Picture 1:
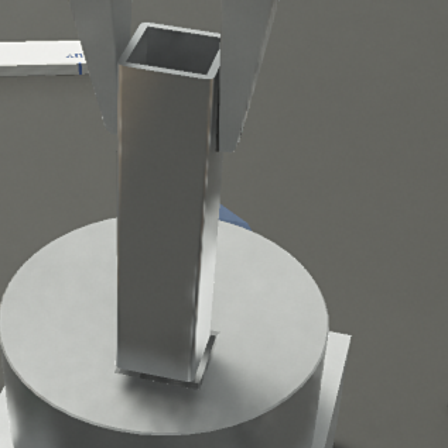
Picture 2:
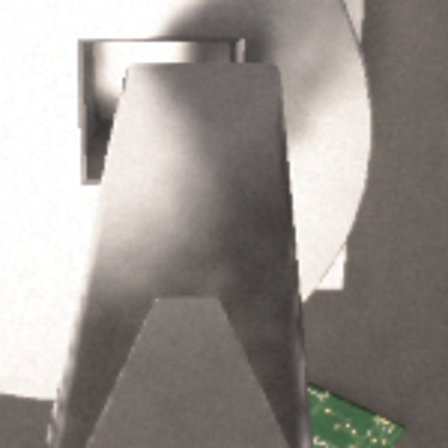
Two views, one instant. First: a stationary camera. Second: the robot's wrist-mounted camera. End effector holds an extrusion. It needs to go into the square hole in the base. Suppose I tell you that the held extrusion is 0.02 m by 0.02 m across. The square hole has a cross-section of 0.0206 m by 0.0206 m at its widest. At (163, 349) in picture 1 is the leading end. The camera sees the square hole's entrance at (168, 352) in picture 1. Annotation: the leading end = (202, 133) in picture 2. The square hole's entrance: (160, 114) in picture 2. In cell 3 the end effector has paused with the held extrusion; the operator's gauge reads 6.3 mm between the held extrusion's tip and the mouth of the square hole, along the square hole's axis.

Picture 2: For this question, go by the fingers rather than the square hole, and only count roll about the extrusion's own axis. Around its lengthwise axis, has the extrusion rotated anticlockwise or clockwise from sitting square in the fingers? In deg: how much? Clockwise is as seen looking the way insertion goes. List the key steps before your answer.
Across its leading end, its midline runs from (126, 132) to (279, 133)
Square in the fingers, that would run from (126, 132) to (279, 133)
So it's rolled about 0°
Answer: 0°
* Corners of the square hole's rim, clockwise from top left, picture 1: (141, 318), (216, 333), (197, 387), (118, 371)
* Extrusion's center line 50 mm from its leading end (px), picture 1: (170, 182)
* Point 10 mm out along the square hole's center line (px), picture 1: (168, 323)
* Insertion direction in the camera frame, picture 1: [-0.03, 0.73, 0.68]
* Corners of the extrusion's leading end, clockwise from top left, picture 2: (124, 62), (280, 62), (277, 201), (128, 200)
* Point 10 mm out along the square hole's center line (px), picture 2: (159, 147)
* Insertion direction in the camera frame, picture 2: [0.03, -0.42, 0.91]
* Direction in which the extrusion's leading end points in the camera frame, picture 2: [0.07, -0.41, 0.91]
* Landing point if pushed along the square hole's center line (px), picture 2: (201, 113)
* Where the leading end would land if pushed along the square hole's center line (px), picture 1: (163, 366)
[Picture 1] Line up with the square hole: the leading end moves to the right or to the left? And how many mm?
Right, 1.3 mm
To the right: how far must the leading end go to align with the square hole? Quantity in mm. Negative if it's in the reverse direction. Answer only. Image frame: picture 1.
1.3
